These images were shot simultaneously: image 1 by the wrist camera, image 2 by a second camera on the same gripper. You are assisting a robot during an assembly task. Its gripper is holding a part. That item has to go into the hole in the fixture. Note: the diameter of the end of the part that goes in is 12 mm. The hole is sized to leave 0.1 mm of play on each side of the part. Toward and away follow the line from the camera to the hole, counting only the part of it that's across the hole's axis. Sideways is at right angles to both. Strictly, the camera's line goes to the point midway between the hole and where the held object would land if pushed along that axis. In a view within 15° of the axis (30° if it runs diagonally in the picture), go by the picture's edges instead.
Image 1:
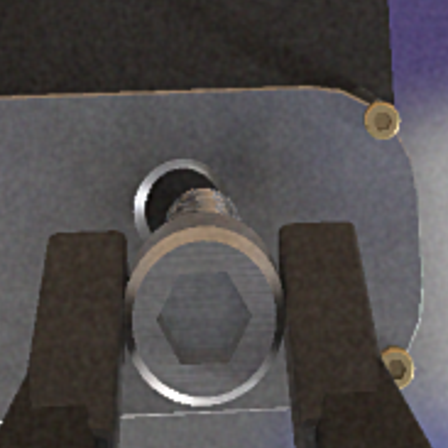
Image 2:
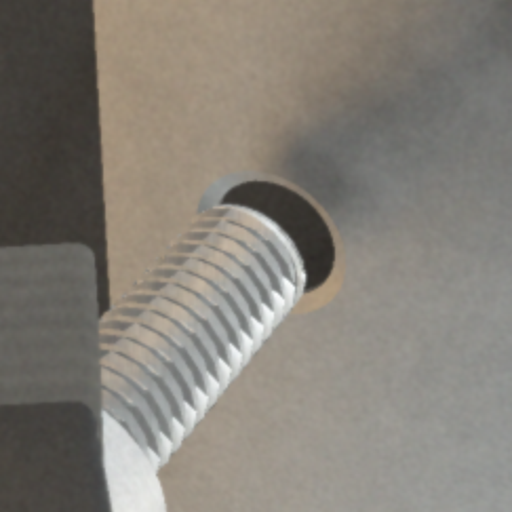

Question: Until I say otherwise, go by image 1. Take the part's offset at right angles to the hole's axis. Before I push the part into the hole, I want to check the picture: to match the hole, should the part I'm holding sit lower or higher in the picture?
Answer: higher
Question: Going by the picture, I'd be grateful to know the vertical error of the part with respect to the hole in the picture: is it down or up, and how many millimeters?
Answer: Down, 1 mm
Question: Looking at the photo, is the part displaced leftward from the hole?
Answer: No
